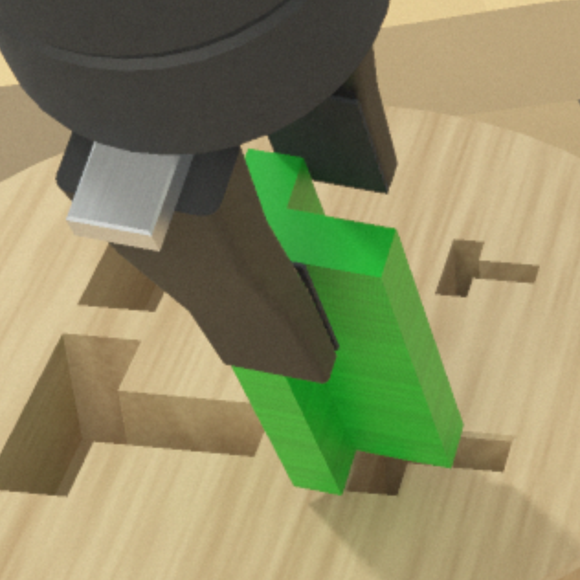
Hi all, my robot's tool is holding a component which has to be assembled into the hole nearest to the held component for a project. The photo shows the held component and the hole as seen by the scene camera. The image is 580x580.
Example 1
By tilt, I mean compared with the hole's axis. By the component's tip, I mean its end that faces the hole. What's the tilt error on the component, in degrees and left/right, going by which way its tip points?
7° right
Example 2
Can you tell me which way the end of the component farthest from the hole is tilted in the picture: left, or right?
Left
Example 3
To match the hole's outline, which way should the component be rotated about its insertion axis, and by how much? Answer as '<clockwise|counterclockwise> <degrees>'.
counterclockwise 7
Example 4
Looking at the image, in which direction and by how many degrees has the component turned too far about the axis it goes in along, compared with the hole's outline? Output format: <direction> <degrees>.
clockwise 7
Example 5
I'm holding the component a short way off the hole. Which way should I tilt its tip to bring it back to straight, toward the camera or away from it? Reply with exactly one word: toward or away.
toward
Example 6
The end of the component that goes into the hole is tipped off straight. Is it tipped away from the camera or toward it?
away
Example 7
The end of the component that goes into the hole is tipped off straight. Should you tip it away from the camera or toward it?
toward
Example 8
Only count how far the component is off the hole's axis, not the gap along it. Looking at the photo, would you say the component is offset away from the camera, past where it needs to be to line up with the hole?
No
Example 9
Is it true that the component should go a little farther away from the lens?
Yes
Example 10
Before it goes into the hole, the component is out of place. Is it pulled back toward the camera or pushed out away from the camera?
Pulled back
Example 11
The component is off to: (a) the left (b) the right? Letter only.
a
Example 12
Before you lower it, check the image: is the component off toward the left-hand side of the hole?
Yes
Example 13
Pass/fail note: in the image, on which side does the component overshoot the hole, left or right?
Left
